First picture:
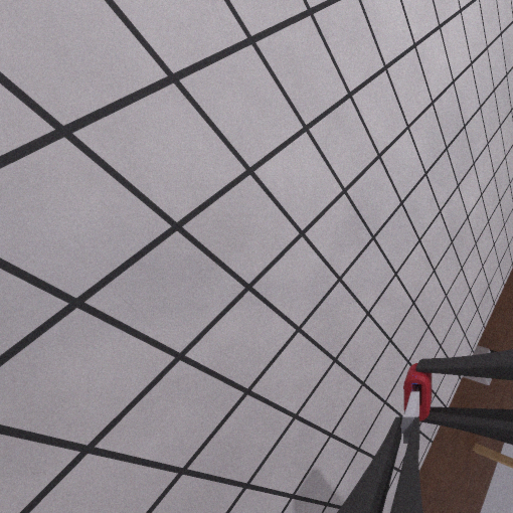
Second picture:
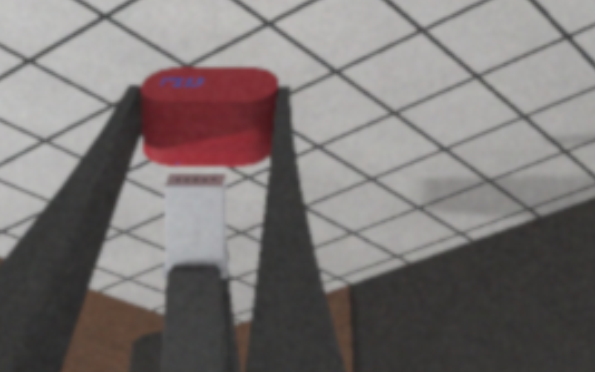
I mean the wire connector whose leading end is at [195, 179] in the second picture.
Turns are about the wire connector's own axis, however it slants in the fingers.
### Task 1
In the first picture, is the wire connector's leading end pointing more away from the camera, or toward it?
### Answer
away
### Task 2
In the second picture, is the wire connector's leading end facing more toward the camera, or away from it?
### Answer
toward
